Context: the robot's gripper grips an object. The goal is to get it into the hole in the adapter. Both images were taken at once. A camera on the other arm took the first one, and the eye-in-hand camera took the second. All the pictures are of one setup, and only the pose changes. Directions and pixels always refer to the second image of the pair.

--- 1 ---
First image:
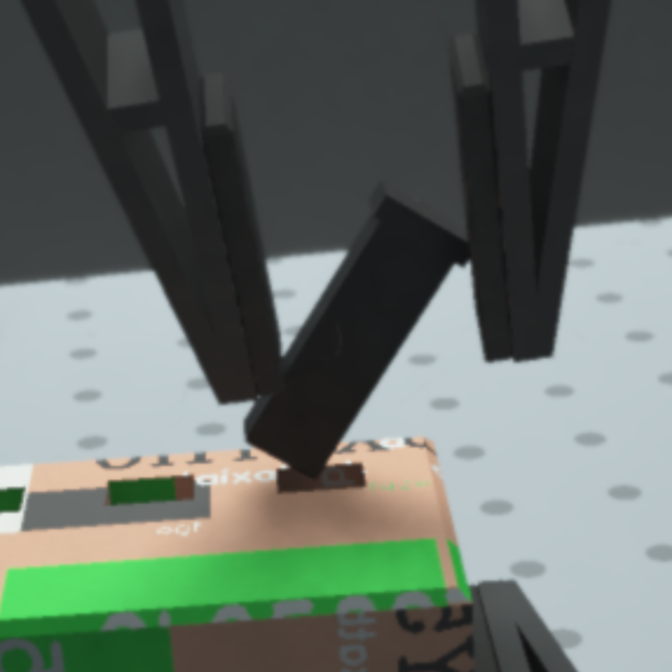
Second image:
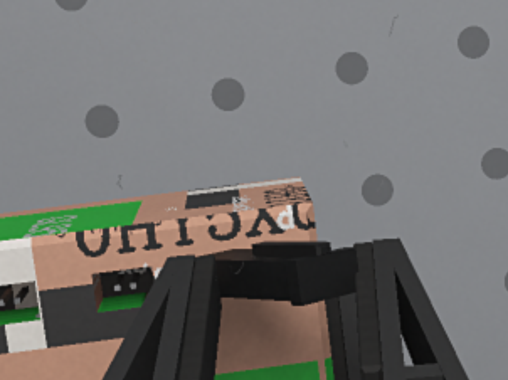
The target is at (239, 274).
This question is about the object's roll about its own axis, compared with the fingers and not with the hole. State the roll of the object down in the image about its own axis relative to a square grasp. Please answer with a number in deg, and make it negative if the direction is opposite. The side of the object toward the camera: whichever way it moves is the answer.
4

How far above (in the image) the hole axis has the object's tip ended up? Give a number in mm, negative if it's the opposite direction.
0.8

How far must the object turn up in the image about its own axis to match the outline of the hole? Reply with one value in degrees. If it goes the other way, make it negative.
0

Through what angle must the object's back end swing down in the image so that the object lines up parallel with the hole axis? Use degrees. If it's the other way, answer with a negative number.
6
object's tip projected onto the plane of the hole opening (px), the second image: (211, 268)
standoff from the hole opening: 2.1 mm

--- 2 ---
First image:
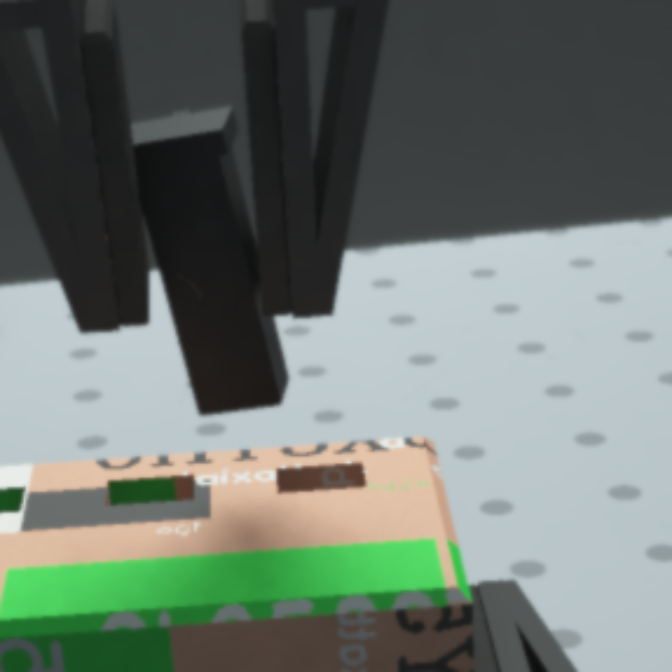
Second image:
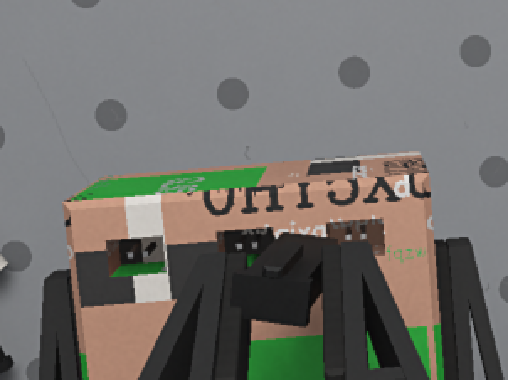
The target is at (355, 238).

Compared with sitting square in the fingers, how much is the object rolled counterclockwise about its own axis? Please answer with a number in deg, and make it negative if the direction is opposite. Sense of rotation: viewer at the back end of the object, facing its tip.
-10

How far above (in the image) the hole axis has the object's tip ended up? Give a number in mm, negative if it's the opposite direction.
-0.5

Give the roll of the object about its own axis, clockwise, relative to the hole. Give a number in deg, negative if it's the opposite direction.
10

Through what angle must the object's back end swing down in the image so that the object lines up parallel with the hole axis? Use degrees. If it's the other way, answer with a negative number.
-3
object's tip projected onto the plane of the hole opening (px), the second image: (311, 242)
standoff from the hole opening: 7.5 mm

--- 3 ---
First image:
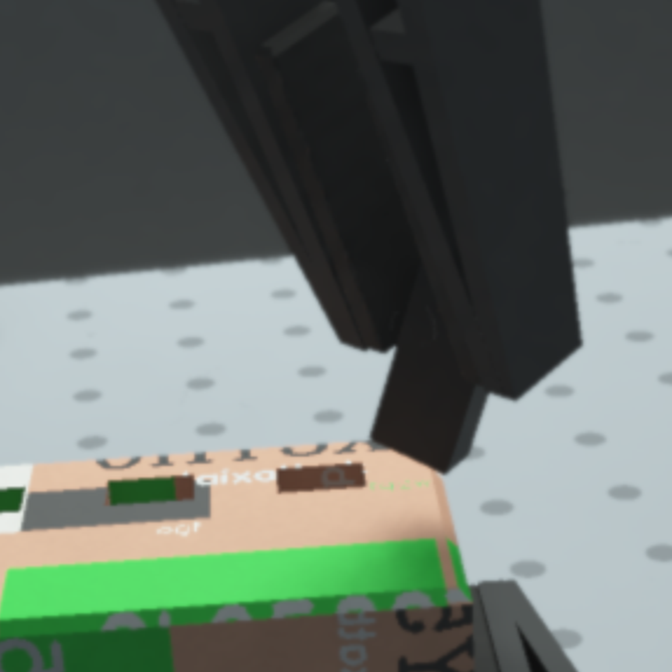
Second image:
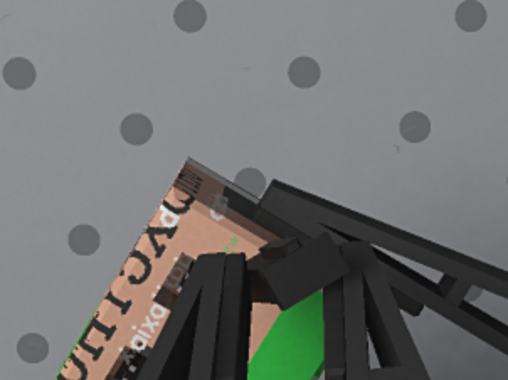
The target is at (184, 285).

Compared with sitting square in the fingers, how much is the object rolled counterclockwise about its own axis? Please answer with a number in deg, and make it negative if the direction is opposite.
25

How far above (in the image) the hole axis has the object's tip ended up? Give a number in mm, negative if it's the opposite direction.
2.8

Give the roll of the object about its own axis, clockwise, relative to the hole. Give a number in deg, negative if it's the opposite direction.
30

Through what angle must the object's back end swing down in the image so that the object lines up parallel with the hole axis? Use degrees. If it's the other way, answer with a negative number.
12
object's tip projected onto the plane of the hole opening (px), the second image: (262, 263)
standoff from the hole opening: 5.2 mm
